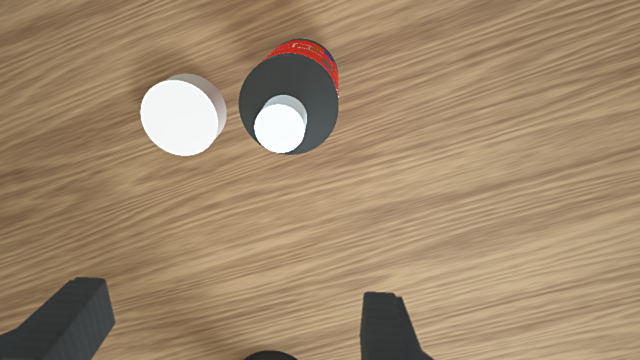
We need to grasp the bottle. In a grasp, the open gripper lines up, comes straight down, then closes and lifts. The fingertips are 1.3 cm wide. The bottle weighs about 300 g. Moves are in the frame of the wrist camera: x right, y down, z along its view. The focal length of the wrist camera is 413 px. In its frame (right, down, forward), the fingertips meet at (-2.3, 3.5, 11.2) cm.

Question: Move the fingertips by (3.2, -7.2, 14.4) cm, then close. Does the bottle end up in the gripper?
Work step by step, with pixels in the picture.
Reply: Open fingertips: (279, 117) and (388, 121)
Their height above the table: 12.7 cm
Way in: a finger hits the bottle at (272, 118).
Answer: No

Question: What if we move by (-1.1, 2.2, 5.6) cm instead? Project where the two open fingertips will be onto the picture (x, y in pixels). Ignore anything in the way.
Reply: (153, 315) and (319, 324)

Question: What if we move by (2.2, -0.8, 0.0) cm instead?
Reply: (193, 272) and (444, 284)

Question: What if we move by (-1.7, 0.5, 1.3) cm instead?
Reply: (77, 305) and (300, 317)
